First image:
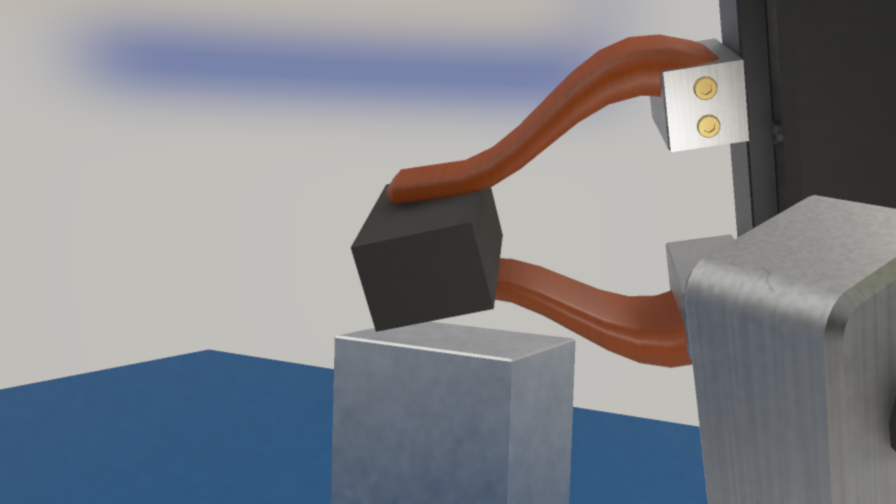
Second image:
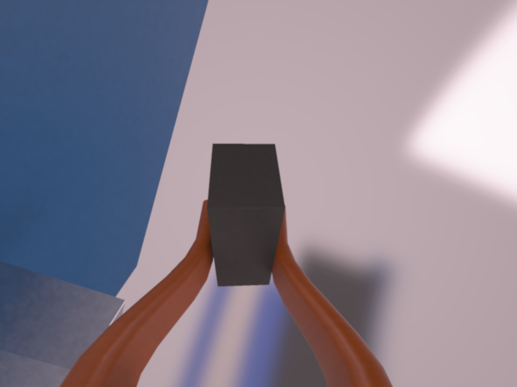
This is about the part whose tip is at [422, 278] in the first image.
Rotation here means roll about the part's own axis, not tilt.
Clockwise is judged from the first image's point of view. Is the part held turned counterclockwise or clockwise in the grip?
counterclockwise
